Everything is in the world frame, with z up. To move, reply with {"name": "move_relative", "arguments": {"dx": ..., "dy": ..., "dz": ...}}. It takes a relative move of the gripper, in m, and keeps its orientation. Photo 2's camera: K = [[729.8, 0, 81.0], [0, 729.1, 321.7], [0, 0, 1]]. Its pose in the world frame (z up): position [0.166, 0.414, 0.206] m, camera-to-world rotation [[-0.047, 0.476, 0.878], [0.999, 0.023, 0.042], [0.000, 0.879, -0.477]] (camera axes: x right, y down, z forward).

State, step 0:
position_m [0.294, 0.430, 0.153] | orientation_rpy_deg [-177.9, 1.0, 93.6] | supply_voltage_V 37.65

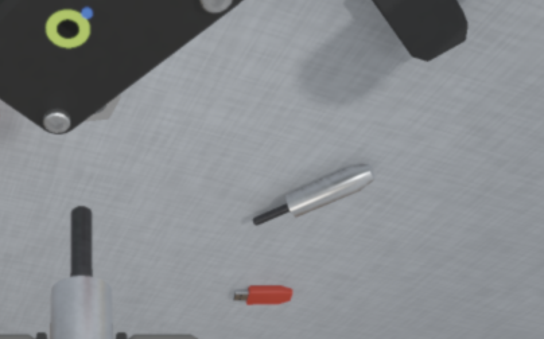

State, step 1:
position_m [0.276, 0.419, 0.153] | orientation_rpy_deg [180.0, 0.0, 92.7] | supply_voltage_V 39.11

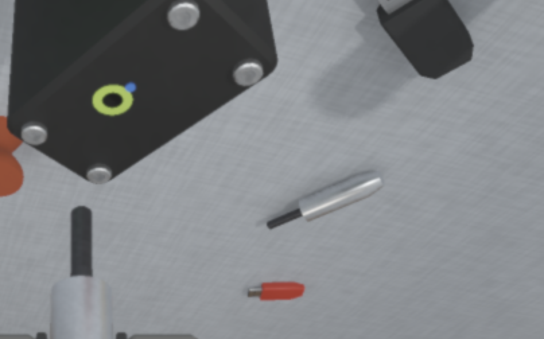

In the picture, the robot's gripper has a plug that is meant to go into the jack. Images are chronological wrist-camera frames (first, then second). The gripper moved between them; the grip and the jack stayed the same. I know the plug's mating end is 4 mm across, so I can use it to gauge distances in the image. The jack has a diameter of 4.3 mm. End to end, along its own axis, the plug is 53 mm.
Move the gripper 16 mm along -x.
{"name": "move_relative", "arguments": {"dx": -0.016, "dy": 0.000, "dz": 0.000}}
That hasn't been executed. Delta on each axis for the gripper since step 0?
[-0.018, -0.011, 0.000]
